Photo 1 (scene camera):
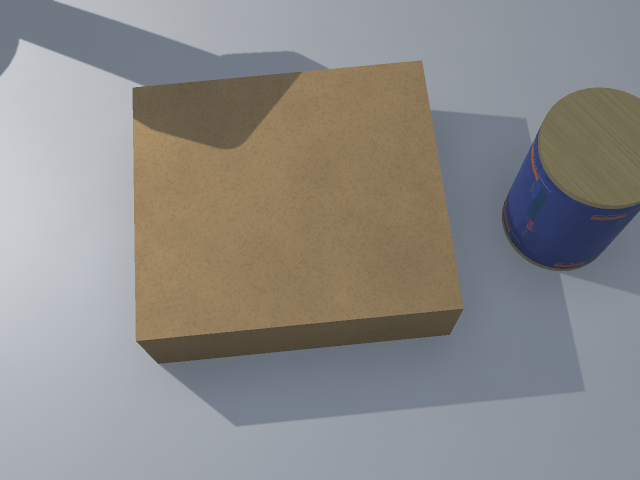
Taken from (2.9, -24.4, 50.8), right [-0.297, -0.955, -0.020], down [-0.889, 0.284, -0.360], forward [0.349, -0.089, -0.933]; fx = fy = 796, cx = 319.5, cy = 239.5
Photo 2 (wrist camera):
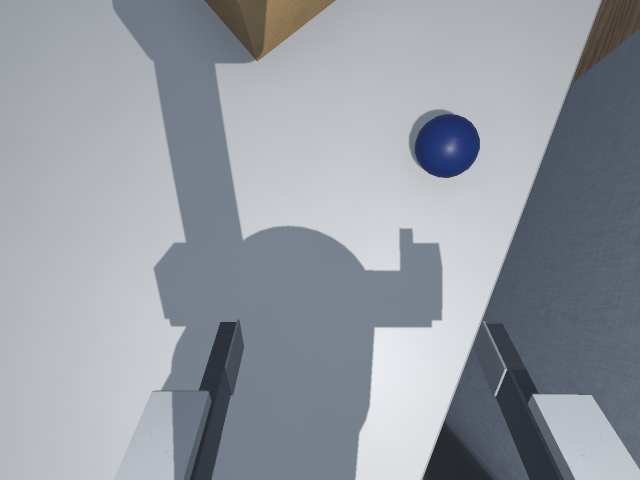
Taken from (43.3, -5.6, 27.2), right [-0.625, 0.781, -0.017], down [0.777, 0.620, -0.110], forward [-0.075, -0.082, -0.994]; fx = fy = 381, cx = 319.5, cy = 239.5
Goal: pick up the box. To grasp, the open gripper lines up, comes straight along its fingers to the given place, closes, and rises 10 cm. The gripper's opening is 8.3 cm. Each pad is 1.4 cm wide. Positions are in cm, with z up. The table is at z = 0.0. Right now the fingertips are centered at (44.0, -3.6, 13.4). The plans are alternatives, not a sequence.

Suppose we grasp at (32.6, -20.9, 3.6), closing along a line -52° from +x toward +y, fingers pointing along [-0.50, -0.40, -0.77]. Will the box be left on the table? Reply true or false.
true

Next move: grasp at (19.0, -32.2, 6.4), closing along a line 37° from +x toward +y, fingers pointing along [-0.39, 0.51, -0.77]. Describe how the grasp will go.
A finger hits the box on the way in.

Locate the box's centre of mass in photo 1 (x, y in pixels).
(291, 211)
